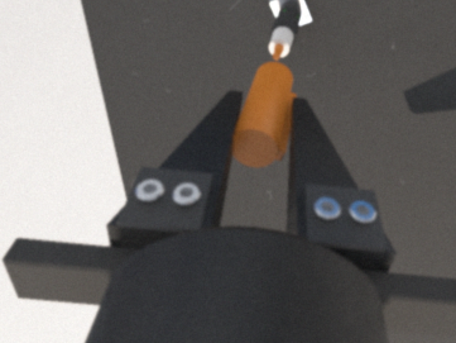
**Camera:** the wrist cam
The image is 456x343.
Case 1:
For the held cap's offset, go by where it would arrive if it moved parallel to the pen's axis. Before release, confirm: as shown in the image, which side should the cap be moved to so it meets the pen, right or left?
Left
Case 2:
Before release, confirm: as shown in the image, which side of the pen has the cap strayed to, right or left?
Right
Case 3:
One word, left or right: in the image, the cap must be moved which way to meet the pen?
left
